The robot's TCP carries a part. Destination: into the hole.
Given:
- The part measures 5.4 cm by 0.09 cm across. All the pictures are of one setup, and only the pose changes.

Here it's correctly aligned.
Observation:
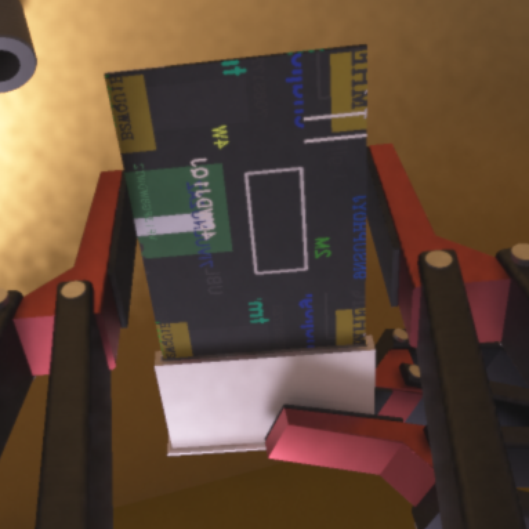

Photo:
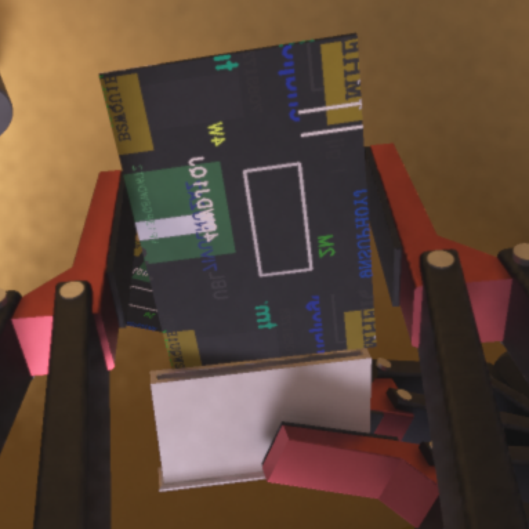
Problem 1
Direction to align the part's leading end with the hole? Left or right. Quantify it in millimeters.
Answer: Left, 3.5 mm

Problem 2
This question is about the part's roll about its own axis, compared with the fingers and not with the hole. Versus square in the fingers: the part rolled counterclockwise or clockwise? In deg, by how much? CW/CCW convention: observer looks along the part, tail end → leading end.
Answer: 0°

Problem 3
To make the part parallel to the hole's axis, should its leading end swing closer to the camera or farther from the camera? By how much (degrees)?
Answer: Closer, 6°

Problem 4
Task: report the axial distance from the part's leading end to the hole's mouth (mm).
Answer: 2.4 mm

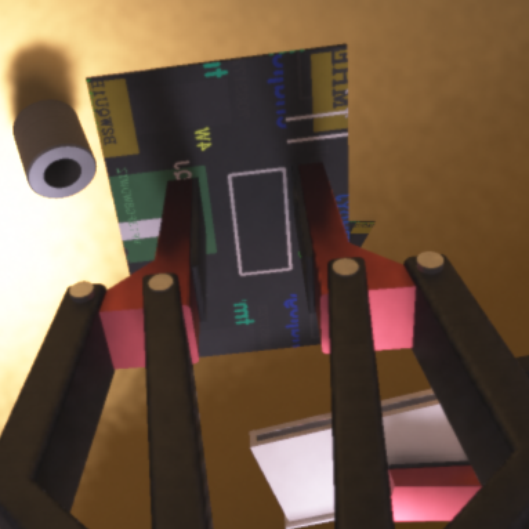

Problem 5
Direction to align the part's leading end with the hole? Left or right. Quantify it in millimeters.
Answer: Right, 18.9 mm

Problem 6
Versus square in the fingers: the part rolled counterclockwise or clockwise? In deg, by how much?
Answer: Counterclockwise, 2°

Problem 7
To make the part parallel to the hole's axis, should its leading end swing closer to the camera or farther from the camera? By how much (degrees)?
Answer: Closer, 5°

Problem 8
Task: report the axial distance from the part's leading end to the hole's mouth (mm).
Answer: 21.7 mm

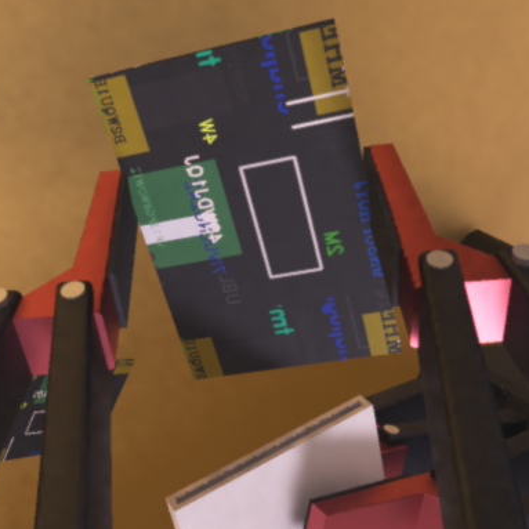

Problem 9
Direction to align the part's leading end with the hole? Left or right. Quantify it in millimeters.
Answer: Left, 10.3 mm

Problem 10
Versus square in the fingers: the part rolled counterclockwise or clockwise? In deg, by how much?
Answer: Clockwise, 6°

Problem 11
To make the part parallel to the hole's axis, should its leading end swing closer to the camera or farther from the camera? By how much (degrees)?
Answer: Closer, 1°

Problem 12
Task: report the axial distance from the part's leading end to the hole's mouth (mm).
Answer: 15.7 mm
